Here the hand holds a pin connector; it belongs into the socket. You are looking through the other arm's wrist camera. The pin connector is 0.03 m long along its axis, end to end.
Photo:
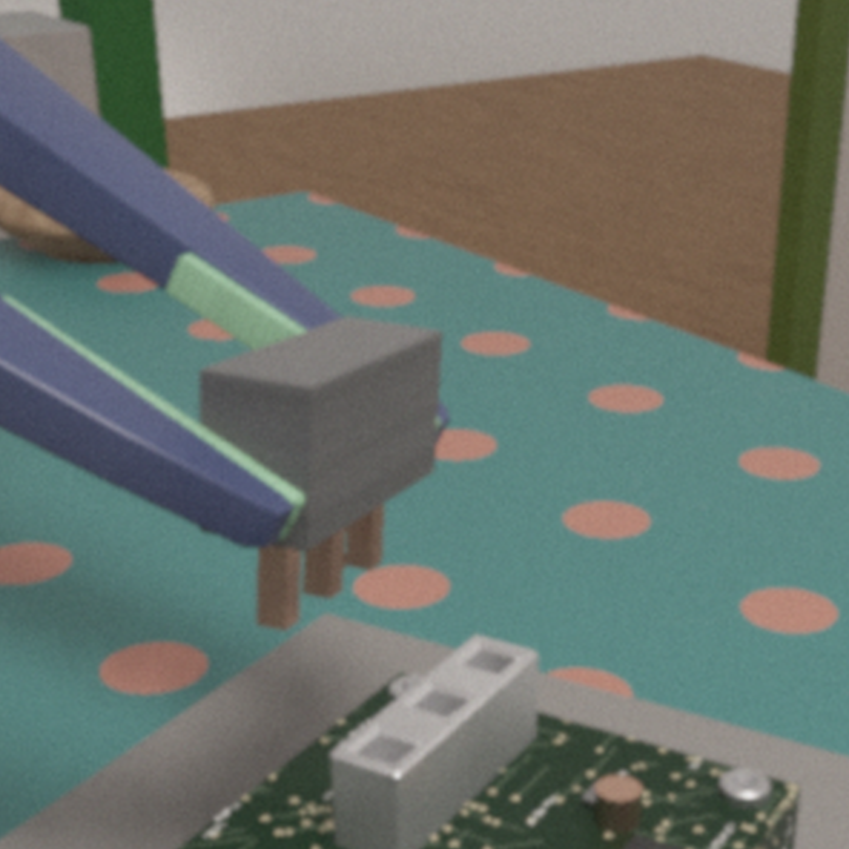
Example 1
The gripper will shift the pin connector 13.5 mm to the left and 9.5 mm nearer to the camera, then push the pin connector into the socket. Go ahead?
No. That move goes the wrong way. Swing the pin connector's rear end 4° to the left and 6° nearer to the camera, pivoting on its lower end. Turn it 9° clockwise, as seen from its rear end. Shift the pin connector 13.5 mm to the right and 9.5 mm nearer to the camera. Then guide it straight in.
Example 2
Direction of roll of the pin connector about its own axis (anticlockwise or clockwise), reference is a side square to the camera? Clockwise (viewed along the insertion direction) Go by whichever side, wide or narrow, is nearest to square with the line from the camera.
clockwise
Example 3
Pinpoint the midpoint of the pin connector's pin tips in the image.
[322, 592]
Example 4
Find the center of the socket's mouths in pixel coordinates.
[439, 698]
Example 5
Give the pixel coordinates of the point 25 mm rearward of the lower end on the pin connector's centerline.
[329, 388]
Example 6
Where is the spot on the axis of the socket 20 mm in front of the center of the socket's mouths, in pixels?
[437, 547]
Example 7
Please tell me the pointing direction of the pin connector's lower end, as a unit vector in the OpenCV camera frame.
[-0.09, 0.92, 0.39]
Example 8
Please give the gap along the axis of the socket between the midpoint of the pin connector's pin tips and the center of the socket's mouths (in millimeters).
10.1 mm
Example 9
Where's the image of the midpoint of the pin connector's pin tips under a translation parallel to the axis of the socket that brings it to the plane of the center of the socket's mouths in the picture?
[326, 664]
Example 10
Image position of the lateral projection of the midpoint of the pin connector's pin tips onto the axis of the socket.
[438, 624]
